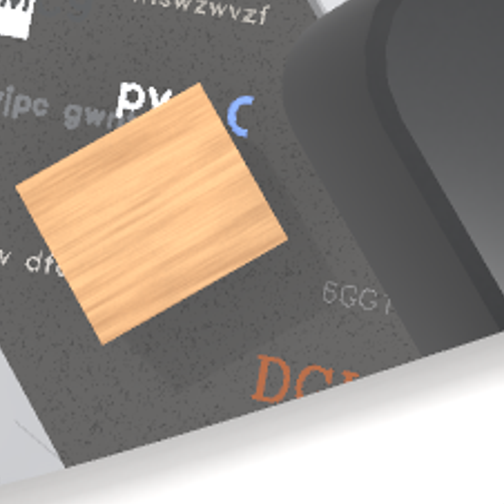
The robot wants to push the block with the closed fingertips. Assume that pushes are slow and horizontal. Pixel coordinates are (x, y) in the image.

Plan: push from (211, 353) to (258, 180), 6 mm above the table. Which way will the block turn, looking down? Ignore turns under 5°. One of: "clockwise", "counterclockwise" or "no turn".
counterclockwise

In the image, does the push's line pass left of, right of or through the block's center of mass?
Right of it

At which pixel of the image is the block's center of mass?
(149, 208)

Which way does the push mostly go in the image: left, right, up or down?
up
